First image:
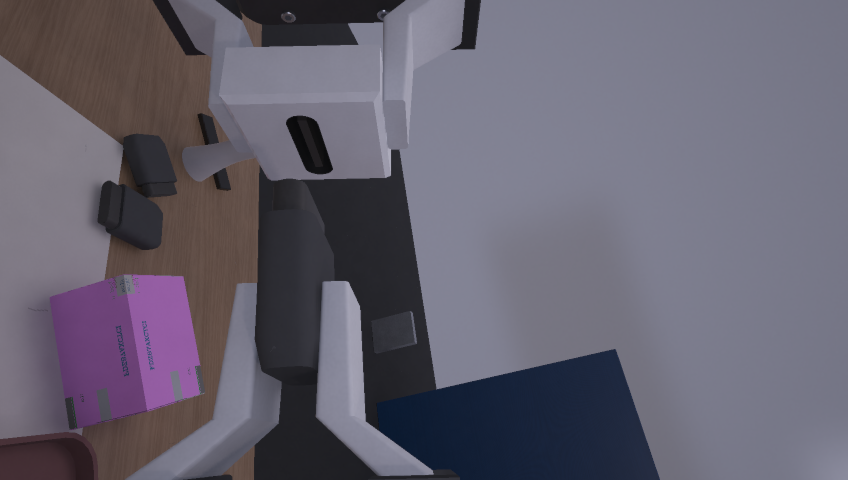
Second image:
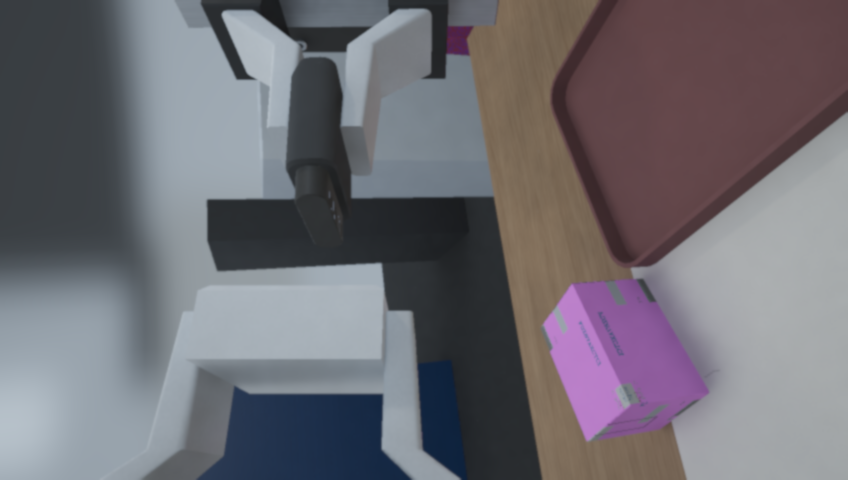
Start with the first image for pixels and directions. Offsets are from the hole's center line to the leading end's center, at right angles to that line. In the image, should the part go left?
No
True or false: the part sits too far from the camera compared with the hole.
False
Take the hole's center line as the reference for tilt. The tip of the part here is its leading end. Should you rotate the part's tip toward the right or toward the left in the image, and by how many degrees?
Toward the right, 3°
